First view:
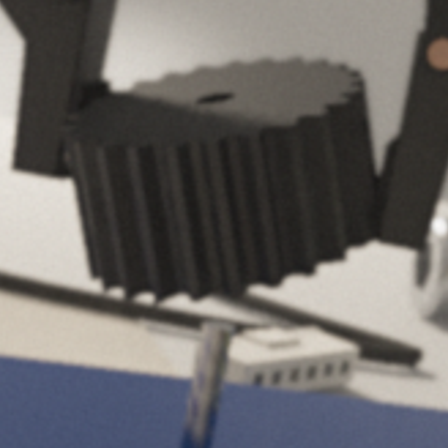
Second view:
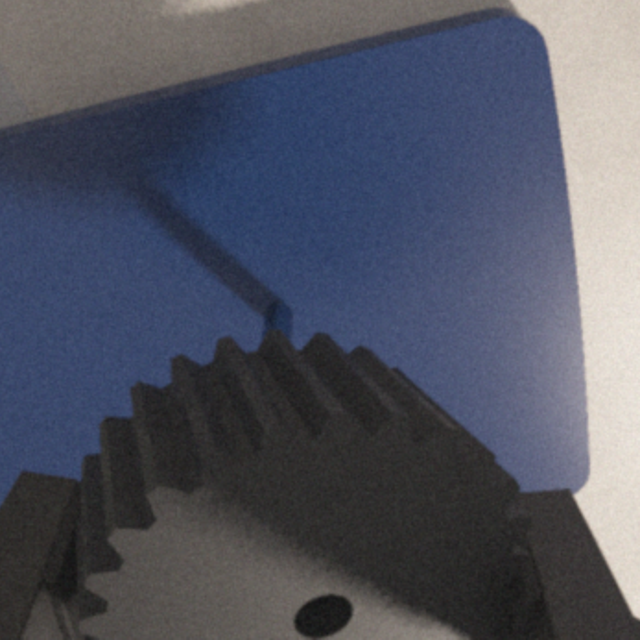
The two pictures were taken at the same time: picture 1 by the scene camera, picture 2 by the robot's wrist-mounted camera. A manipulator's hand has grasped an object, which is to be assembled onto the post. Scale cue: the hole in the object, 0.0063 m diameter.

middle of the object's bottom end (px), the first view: [237, 238]
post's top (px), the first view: [219, 325]
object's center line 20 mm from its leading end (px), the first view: [219, 121]
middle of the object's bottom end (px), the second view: [267, 501]
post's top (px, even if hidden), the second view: [270, 416]
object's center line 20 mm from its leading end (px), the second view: [312, 594]
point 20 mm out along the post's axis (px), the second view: [261, 521]
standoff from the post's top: 13.7 mm
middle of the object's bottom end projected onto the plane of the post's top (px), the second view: [273, 433]
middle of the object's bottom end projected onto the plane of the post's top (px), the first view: [221, 320]
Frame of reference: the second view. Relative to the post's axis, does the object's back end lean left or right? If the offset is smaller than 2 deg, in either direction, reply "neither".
right
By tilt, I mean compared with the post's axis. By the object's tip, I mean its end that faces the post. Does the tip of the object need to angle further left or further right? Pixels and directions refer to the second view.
Further right
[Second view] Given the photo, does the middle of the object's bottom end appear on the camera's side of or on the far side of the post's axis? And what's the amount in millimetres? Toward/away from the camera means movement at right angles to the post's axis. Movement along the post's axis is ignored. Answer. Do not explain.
far side, 3.2 mm
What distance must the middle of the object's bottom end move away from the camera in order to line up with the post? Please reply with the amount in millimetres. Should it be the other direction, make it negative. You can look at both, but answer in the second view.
-3.2
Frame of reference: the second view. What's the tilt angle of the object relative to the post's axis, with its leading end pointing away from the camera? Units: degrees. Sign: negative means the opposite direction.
16
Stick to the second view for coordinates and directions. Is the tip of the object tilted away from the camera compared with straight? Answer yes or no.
yes
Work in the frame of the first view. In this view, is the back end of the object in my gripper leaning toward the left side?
Yes
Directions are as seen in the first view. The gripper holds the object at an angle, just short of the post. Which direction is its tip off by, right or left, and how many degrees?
Right, 19 degrees
